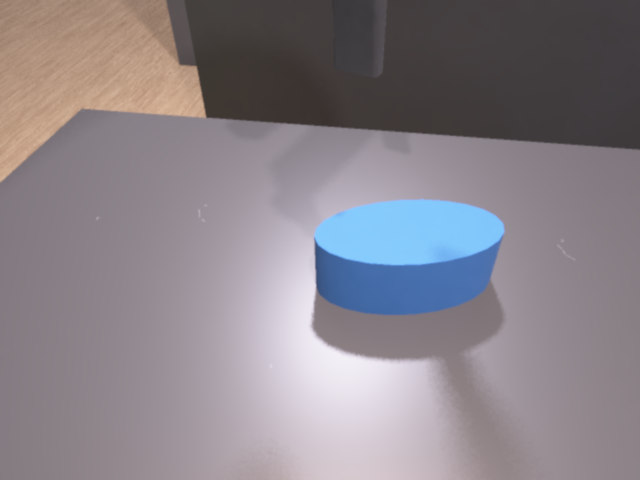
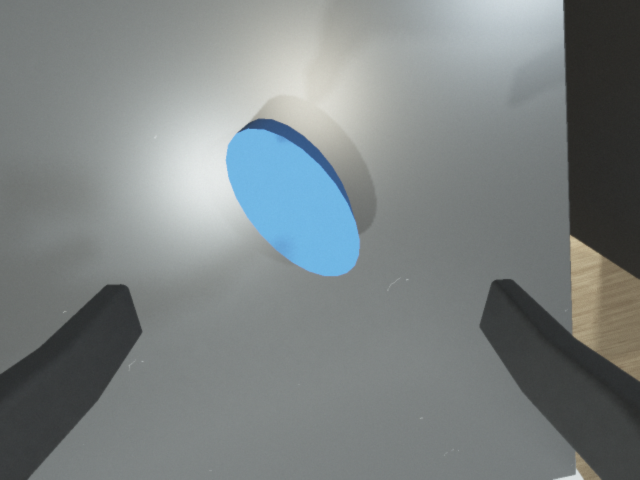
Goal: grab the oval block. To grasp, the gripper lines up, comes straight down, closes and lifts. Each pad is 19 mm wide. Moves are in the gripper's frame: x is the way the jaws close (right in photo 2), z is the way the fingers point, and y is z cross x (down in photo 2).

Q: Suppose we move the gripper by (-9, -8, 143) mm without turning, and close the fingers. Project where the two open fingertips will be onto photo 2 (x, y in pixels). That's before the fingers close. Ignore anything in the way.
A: (218, 164) and (377, 163)

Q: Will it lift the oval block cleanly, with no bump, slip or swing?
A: Yes.

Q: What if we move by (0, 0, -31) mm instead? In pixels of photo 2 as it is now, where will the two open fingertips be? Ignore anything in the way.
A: (69, 402) and (548, 393)

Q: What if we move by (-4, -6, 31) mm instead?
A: (160, 245) and (441, 242)

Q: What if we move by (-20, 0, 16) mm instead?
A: (99, 281) and (407, 277)

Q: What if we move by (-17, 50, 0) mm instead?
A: (123, 418) and (410, 412)
